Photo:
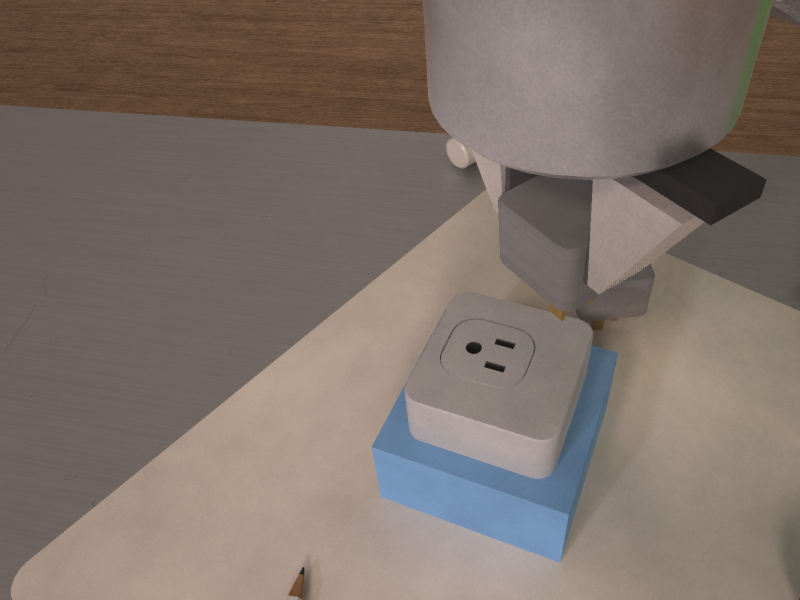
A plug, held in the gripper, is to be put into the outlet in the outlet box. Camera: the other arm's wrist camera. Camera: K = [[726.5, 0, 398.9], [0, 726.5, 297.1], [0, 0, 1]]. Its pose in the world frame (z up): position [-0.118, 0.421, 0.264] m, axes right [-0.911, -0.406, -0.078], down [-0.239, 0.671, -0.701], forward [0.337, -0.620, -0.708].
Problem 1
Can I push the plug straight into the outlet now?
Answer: Not yet. Swing the plug's tail end 3° right, pivoting on its tip. Twist it 34° counterclockwise, as seen from its tail end. Move the plug 25.5 mm left and 9.8 mm away from the camera. Then slide it straight in.

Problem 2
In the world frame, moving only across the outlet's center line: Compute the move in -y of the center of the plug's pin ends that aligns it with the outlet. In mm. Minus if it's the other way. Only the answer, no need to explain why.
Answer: 3.0

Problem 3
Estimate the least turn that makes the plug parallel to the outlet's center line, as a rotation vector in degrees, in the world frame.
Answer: [2, -2, 0]

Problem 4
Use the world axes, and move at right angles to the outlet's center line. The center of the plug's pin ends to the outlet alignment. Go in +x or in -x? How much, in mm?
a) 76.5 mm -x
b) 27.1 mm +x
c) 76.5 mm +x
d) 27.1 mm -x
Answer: b

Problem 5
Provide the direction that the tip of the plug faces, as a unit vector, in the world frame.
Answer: [-0.04, -0.03, -1.00]

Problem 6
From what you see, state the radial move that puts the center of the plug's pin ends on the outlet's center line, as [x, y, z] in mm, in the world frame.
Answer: [27.1, -3.0, 0.0]

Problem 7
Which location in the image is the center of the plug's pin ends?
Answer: (561, 298)

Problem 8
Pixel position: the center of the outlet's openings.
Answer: (487, 351)

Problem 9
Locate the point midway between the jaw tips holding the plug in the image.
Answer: (563, 241)

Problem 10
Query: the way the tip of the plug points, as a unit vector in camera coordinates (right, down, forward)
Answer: [0.13, 0.69, 0.71]

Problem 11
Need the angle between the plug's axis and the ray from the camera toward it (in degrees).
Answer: 44°

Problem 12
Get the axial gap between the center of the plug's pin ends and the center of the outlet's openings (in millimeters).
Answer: 42.6 mm

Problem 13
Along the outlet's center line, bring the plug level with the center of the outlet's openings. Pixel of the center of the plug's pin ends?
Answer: (552, 376)

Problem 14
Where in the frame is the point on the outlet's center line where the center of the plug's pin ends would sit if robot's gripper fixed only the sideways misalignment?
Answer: (488, 274)

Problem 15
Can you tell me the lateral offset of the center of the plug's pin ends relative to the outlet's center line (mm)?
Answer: 27.3 mm
